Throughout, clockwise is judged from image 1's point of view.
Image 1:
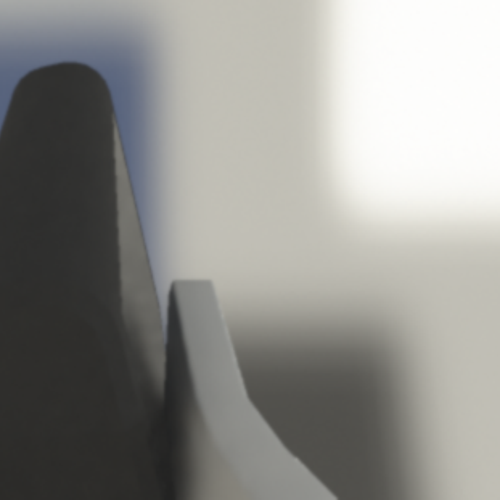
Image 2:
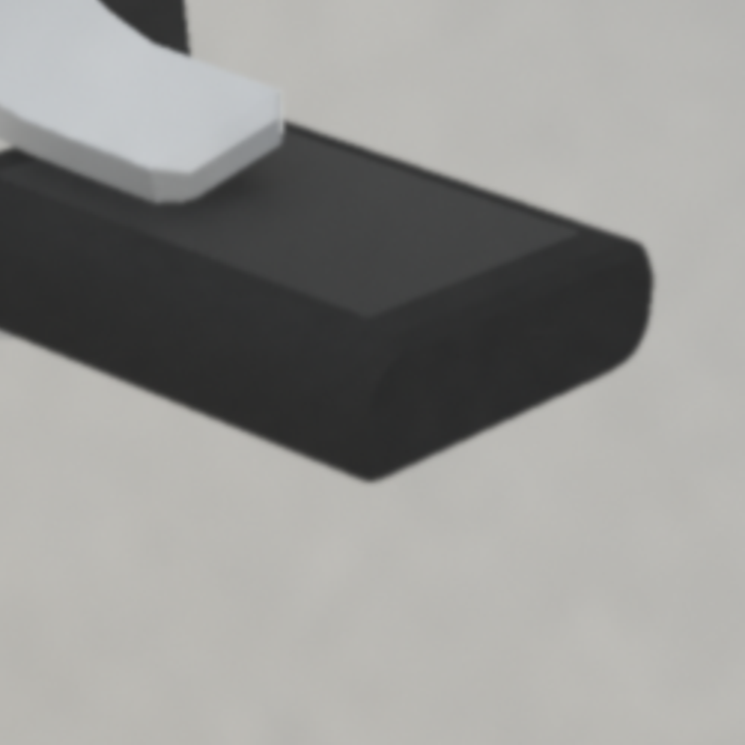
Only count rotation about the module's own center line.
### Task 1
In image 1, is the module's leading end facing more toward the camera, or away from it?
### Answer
away
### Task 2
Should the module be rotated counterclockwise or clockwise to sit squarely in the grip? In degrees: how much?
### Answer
13° clockwise
